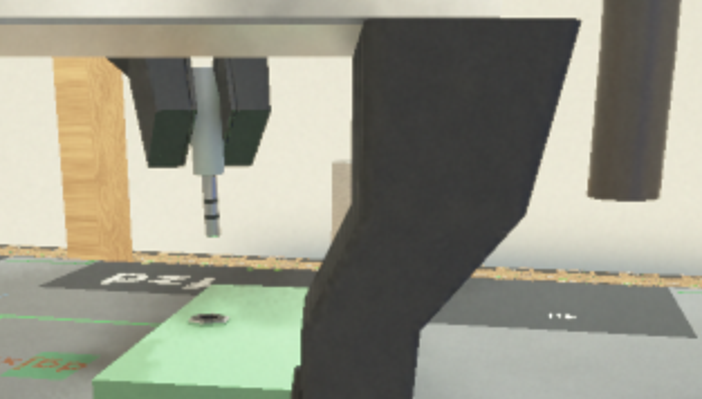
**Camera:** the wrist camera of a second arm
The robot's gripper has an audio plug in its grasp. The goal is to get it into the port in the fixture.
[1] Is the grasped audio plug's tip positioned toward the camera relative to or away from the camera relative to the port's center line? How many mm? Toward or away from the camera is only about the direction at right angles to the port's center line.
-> Hard to tell from this view: probably between 3.0 mm toward and 7.0 mm away. A closer look or another angle would help.
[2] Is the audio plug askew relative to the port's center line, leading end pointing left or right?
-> right
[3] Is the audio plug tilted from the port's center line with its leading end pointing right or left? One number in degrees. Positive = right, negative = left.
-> 2.3
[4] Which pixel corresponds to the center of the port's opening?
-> (208, 317)
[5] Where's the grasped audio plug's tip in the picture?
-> (213, 236)
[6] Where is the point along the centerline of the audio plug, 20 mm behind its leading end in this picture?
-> (207, 145)
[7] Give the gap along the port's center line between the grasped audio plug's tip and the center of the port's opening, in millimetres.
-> 17.9
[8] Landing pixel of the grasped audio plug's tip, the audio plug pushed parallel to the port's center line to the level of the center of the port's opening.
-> (215, 314)
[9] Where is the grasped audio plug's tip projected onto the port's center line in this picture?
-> (206, 239)
